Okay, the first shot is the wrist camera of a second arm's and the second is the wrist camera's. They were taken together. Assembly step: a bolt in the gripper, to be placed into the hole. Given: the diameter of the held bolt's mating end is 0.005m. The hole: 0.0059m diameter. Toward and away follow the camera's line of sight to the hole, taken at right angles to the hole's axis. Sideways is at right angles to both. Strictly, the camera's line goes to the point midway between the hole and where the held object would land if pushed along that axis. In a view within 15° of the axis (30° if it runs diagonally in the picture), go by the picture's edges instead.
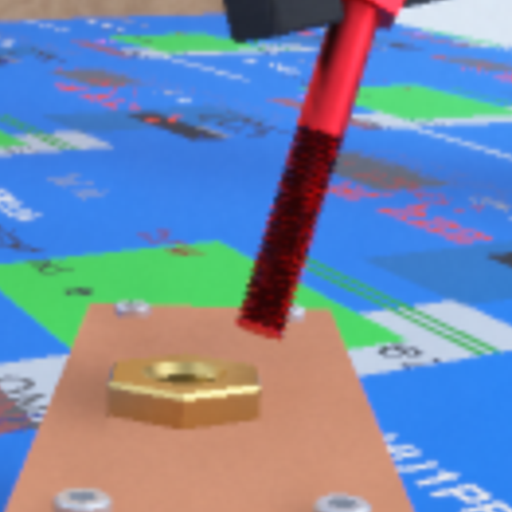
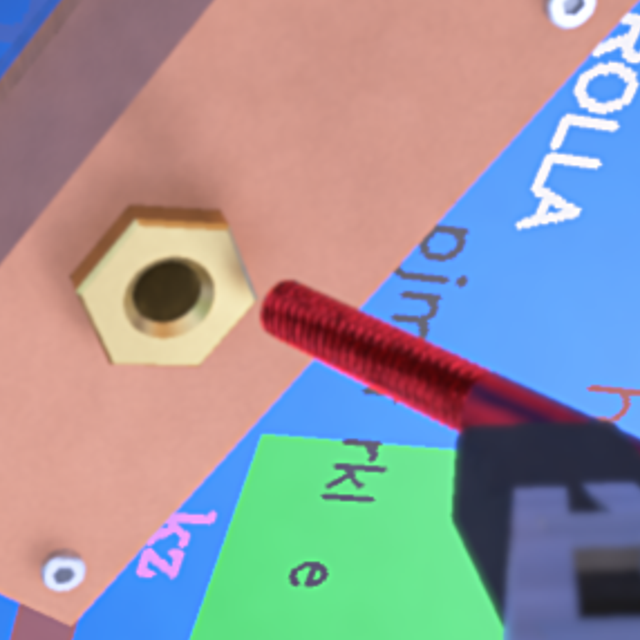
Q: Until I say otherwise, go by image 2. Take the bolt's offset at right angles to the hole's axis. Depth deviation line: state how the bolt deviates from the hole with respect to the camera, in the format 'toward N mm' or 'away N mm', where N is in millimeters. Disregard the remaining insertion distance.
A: away 4 mm
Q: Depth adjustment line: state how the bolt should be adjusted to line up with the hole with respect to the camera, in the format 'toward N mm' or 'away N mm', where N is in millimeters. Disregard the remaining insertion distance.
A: toward 4 mm
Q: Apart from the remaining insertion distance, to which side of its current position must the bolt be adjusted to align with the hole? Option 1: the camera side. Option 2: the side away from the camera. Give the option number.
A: 1
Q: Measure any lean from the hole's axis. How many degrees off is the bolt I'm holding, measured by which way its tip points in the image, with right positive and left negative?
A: -25°
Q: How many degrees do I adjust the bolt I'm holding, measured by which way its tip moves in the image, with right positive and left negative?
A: 25°
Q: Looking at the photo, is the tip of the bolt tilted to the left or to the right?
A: To the left.
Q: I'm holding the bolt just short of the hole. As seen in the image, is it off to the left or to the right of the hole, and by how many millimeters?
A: To the right, 8 mm
